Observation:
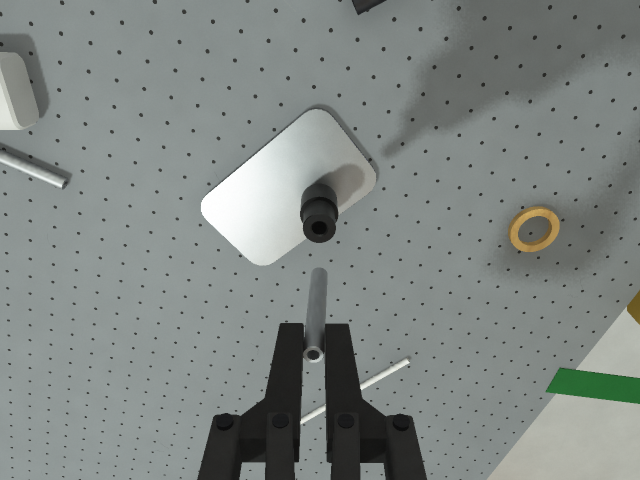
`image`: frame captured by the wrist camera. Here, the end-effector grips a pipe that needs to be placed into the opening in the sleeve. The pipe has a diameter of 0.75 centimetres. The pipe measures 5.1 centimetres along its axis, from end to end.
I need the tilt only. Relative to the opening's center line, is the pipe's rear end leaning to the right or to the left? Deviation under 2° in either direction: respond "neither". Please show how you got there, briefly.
Tip at [319, 274]
50 mm back along its center line: [313, 353]
If it were straight, that would be at [319, 353]
The difference has a component of 6.3 px to the left
At about 2.88 px/mm, that's 6.3 / 2.88 = 2.2 mm
Its rear end leans asin(2.2 / 50) = 3° that way, so its tip points to the right
So: left
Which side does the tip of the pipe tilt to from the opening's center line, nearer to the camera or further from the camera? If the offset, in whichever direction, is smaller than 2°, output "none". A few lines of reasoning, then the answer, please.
Tip at [319, 274]
50 mm back along its center line: [313, 353]
If it were straight, that would be at [319, 353]
The difference has a component of 0.0 px nearer to the camera
At about 2.17 px/mm, that's 0.0 / 2.17 = 0.0 mm
Its rear end leans asin(0.0 / 50) = 0° that way
So: none
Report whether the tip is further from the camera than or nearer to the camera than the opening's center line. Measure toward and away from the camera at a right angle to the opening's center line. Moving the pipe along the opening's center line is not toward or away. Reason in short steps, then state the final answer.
Tip at [319, 274], opening at [319, 228]
Gap along the axis ≈ 38.8 mm
Pushed straight in, it lands at [319, 233]
Its miss has a component of 5.1 px further from the camera
Scale that way ≈ 1.71 px/mm
Offset = 5.1 / 1.71 = 3.0 mm
So: further
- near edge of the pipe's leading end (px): [319, 267]
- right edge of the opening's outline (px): [326, 228]
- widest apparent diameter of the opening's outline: 15 px
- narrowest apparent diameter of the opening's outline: 13 px
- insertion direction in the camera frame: [-0.01, -0.49, 0.87]
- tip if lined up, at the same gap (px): [319, 268]
